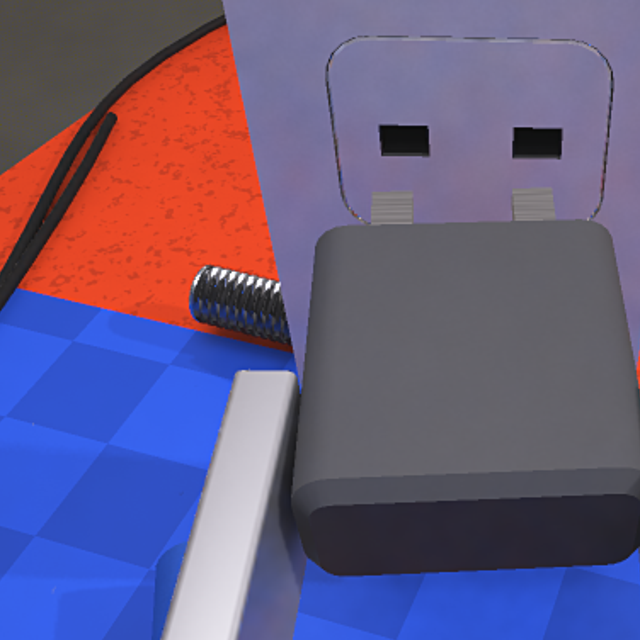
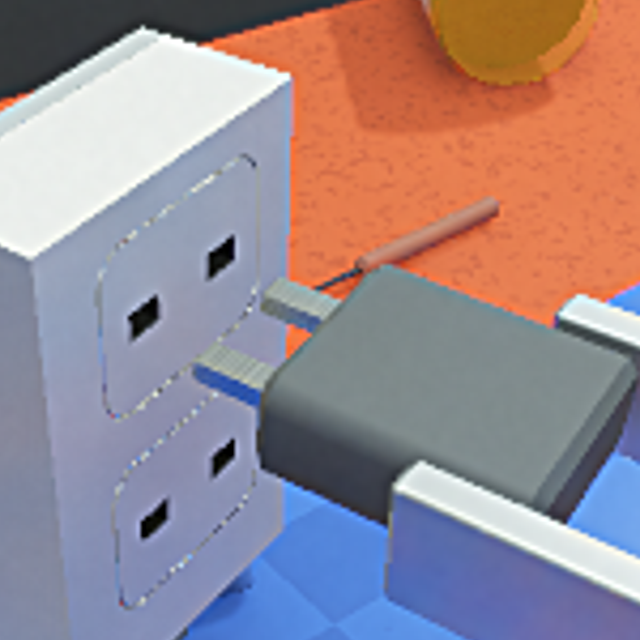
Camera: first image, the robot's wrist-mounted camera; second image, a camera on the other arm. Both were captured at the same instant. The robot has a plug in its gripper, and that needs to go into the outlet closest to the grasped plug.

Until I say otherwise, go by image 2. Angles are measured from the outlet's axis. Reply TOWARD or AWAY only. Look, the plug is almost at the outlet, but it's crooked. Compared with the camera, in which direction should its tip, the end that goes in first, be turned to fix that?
AWAY
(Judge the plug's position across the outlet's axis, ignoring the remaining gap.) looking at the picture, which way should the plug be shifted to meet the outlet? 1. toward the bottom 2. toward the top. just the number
2
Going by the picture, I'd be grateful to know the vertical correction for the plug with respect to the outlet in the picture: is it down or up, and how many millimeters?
Up, 3 mm
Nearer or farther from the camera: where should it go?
nearer
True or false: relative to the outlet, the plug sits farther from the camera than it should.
True
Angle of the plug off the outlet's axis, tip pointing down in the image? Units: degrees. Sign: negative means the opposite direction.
0
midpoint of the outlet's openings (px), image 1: (470, 142)
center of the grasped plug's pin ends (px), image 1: (462, 197)
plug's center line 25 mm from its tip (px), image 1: (467, 308)
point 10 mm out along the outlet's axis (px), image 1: (468, 176)
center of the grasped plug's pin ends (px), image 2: (236, 325)
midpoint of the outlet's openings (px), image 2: (183, 287)
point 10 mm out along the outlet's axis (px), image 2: (229, 306)
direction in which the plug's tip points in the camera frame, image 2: [-0.83, -0.38, 0.40]
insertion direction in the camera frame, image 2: [-0.79, -0.37, 0.49]
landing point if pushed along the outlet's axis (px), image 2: (180, 302)
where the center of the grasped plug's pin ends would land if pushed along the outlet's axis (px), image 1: (465, 155)
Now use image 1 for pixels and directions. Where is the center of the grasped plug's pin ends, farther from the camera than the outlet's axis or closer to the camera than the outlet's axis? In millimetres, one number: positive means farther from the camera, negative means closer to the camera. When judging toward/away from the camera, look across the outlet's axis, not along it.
3
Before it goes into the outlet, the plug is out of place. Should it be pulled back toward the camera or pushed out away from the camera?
Pulled back
